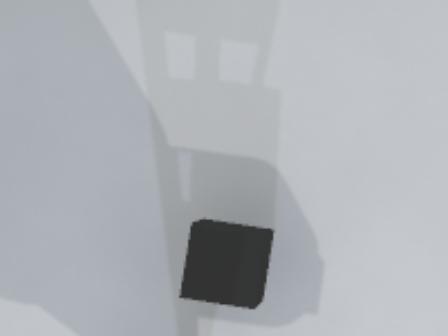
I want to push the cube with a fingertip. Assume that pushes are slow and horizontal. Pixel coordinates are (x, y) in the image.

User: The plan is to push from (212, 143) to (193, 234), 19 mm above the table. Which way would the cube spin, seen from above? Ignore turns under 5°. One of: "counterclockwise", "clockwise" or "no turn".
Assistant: counterclockwise
